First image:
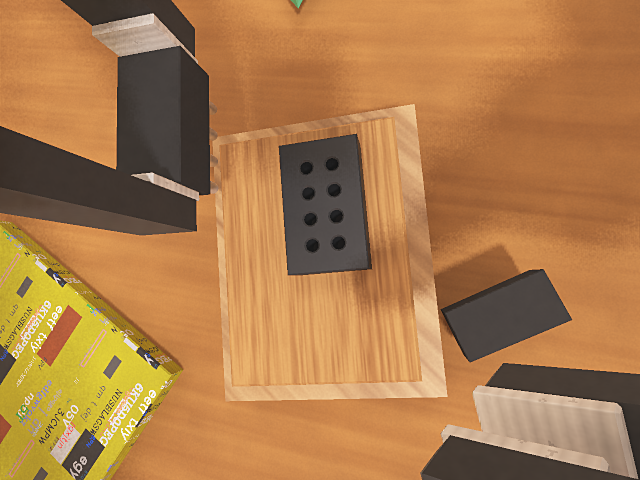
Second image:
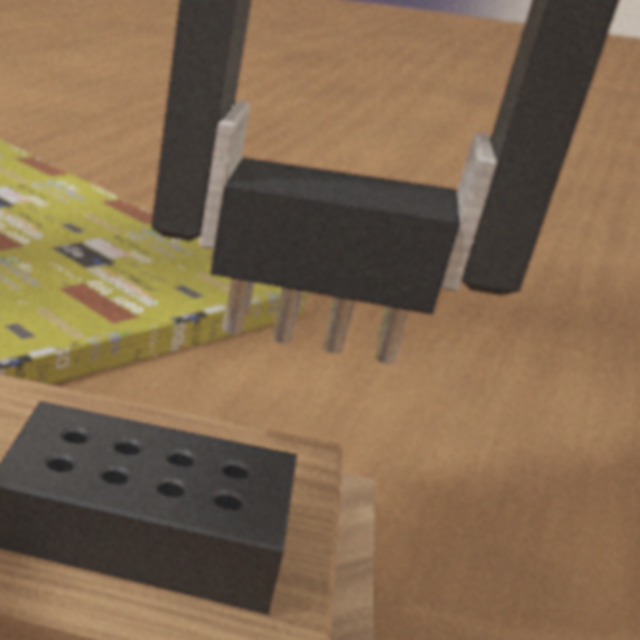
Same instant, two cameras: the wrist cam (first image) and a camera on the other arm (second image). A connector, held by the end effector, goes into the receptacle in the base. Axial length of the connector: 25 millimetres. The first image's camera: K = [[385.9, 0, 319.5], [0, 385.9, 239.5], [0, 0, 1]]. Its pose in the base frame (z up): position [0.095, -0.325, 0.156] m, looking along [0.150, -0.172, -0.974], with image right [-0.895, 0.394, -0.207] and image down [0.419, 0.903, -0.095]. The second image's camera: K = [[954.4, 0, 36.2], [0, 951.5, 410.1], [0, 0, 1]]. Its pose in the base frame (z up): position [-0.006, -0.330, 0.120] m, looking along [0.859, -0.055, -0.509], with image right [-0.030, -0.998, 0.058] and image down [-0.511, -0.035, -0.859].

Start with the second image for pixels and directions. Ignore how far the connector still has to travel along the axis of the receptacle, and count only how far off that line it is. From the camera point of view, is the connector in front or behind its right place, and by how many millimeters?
Behind, 32.7 mm

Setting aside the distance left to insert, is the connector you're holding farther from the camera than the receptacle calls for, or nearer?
Farther

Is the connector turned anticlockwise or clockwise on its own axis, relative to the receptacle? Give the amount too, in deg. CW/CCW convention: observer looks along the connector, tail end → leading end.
Clockwise, 2°

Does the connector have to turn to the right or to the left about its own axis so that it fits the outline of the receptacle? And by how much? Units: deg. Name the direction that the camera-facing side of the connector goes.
Right, 2°

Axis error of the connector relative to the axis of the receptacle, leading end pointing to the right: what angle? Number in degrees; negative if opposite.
0
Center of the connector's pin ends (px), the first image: (200, 150)
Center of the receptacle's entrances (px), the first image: (321, 204)
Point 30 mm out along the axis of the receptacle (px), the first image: (294, 179)
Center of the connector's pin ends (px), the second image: (309, 334)
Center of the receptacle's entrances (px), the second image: (148, 466)
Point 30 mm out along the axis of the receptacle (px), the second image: (176, 271)
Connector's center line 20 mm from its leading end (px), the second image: (336, 216)
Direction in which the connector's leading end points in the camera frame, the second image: [-0.06, 0.86, 0.51]
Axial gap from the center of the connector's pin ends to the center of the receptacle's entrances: 9.8 mm
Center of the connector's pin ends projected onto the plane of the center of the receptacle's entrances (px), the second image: (297, 386)
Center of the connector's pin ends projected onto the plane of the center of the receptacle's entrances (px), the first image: (216, 160)

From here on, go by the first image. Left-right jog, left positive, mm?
-34.9 mm

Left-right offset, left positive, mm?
34.9 mm

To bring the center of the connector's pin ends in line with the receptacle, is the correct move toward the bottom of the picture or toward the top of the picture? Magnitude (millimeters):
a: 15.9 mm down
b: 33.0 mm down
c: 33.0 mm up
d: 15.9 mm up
a

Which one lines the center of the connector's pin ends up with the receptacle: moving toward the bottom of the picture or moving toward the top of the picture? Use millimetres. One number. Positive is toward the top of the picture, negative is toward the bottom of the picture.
-15.9
